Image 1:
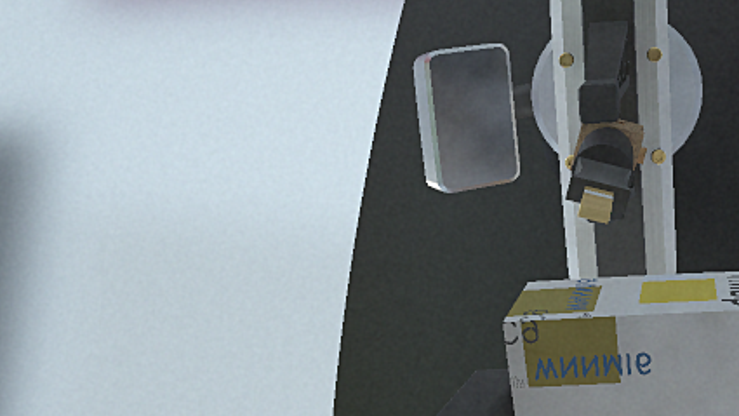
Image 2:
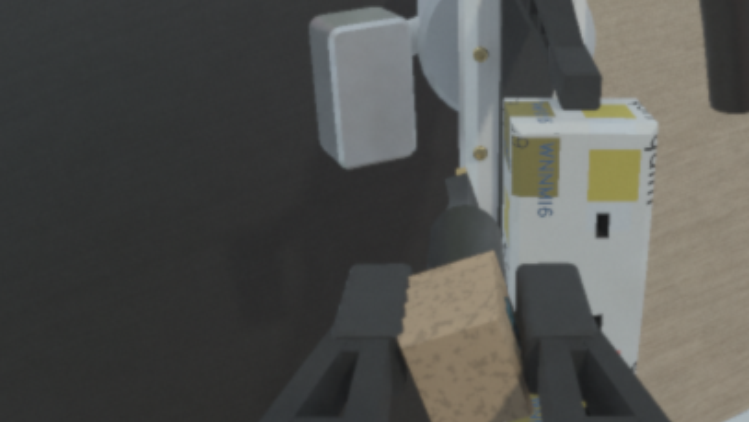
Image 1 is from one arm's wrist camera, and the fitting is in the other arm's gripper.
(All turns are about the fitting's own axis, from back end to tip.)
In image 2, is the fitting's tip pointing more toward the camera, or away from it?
away
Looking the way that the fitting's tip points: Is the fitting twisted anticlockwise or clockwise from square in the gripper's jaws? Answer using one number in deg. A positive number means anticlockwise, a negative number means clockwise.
18
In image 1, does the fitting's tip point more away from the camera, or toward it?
toward
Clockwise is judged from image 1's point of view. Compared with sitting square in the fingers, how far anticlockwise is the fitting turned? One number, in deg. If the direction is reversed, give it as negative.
-18
